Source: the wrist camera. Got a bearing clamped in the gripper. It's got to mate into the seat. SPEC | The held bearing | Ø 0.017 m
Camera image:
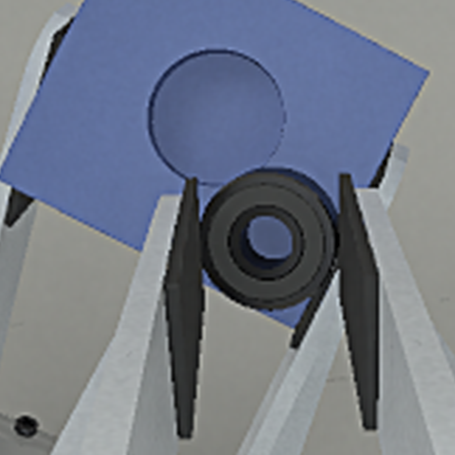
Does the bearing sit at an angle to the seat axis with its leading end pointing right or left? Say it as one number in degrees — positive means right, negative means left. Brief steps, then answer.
Leading end at [273, 233]
10 mm back along its center line: [260, 249]
If it were straight, that would be at [274, 241]
The difference has a component of 14.4 px left
At about 8.61 px/mm, that's 14.4 / 8.61 = 1.7 mm
Its tail end leans asin(1.7 / 10) = 10° that way, so its leading end points right
Answer: 10
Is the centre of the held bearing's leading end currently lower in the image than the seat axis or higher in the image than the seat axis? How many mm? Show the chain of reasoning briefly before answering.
Leading end at [273, 233], seat at [215, 117]
Gap along the axis ≈ 2.6 mm
Pushed straight in, it lands at [273, 231]
Its miss has a component of 115.6 px down in the image
Scale that way ≈ 7.83 px/mm
Offset = 115.6 / 7.83 = 14.8 mm
Answer: Lower, 14.8 mm
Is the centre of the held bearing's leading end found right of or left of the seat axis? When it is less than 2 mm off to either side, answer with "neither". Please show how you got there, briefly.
Leading end at [273, 233], seat at [215, 117]
Gap along the axis ≈ 2.6 mm
Pushed straight in, it lands at [273, 231]
Its miss has a component of 56.9 px right
Scale that way ≈ 7.84 px/mm
Offset = 56.9 / 7.84 = 7.3 mm
Answer: Right
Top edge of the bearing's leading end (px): [272, 166]
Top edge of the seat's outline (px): [215, 48]
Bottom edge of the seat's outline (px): [216, 186]
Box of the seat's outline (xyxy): [147, 49, 284, 186]
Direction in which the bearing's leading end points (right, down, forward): [0.05, -0.27, 0.96]
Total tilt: 11 degrees
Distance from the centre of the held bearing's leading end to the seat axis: 16.5 mm
